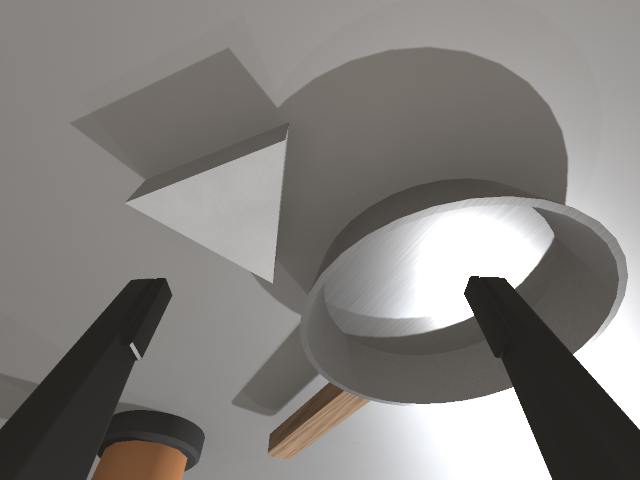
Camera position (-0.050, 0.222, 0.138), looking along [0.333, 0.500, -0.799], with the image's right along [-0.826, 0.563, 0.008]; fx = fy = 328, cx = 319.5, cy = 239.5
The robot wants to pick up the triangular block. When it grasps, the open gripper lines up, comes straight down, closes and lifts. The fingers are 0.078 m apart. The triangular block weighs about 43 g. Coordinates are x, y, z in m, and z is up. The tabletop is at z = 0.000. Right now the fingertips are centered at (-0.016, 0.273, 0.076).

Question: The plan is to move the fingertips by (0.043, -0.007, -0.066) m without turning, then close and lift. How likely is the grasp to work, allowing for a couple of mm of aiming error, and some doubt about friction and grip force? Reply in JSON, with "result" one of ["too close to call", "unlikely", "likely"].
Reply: {"result": "too close to call"}

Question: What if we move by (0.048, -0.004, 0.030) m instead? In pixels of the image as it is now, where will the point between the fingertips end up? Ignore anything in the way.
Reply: (137, 452)
